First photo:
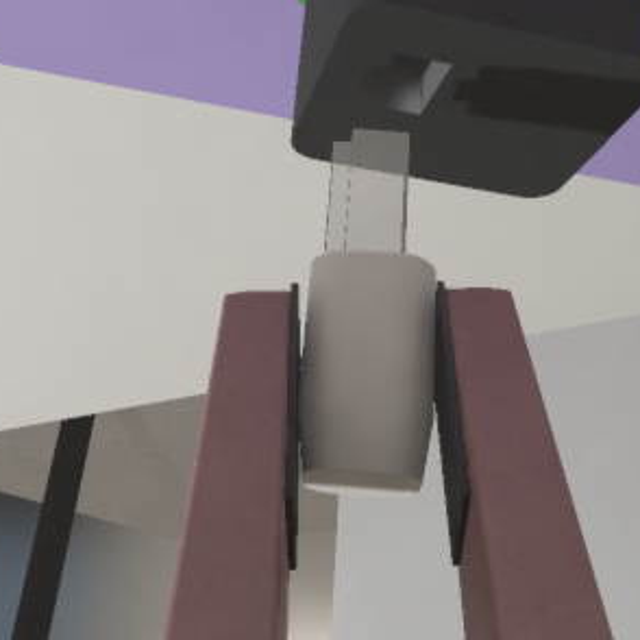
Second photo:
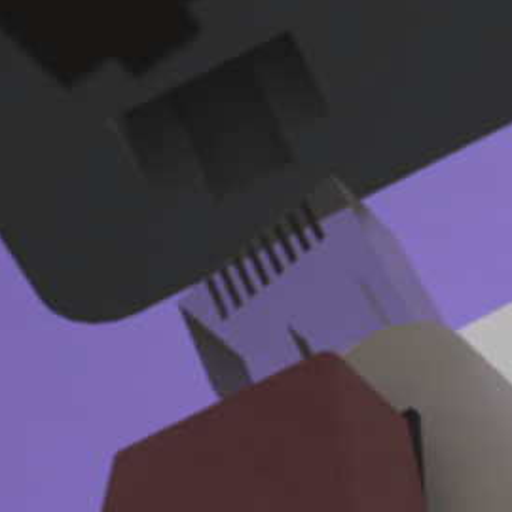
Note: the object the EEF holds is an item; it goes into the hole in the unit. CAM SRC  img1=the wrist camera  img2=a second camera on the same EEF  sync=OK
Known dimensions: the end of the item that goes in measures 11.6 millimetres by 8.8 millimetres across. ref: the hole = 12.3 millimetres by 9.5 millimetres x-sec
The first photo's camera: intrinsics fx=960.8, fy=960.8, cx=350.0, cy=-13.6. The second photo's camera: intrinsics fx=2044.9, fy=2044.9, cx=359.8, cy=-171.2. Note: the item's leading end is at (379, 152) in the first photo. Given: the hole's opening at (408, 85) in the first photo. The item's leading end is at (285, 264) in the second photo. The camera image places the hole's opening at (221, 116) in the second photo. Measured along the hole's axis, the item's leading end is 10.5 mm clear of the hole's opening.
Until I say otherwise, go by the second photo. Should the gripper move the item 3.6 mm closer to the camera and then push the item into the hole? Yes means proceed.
No. Swing the item's tail end 2.4° left, pivoting on its tip. Turn it 14.5° clockwise, as seen from its tail end. Then make that move, and slide it straight in.

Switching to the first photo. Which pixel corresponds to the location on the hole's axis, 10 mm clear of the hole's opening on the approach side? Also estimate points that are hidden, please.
(407, 154)

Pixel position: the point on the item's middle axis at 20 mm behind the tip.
(370, 319)

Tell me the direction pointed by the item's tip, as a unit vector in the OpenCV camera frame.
[0.07, -0.80, 0.60]

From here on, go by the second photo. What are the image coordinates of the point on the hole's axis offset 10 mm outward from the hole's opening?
(262, 216)

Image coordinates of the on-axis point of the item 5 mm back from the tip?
(312, 319)

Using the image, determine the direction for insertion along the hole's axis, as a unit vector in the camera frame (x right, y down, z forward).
[-0.30, -0.46, 0.84]

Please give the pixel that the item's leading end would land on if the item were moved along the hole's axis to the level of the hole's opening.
(240, 157)

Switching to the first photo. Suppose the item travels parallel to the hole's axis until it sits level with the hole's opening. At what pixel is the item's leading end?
(382, 79)
